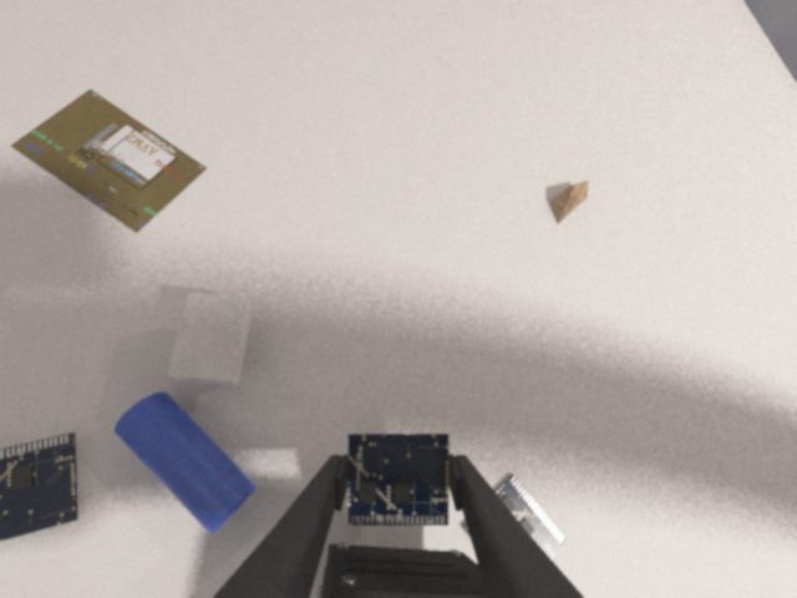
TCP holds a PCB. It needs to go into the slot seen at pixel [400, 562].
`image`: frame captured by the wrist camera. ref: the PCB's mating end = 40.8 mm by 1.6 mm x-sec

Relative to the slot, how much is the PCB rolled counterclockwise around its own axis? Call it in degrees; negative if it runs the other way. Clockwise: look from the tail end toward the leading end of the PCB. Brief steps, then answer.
Across its leading end, its midline runs from x=348, y=525 to x=448, y=525
Matched to the slot, that would run from x=348, y=529 to x=446, y=520
So it's rolled about 9° clockwise
Final answer: -9
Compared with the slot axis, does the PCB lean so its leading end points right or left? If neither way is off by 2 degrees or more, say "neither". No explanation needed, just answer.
Right
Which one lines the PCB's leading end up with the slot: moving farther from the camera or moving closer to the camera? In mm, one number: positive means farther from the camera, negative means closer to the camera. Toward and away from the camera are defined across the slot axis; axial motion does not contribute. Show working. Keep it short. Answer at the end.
Leading end at x=398, y=525, slot at x=400, y=562
Gap along the axis ≈ 11.0 mm
Pushed straight in, it lands at x=395, y=556
Its miss has a component of 5.7 px farther from the camera
Scale that way ≈ 0.7 px/mm
Offset = 5.7 / 0.7 = 8.1 mm
Final answer: -8.1
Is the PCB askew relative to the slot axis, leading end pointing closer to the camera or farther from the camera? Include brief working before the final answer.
If it were straight, the PCB would be seen about 80° from end-on
It's seen about 61° from end-on
Its tail end leans 80 - 61 = 19° closer to the camera, so its leading end points farther from the camera
Final answer: Farther
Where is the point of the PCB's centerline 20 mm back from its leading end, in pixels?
x=398, y=475
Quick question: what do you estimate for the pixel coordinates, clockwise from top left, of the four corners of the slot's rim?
x=343, y=558, x=453, y=564, x=455, y=567, x=344, y=560
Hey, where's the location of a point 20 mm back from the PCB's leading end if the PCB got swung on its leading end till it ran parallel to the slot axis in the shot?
x=402, y=471
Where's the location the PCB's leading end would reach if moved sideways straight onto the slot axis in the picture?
x=402, y=529
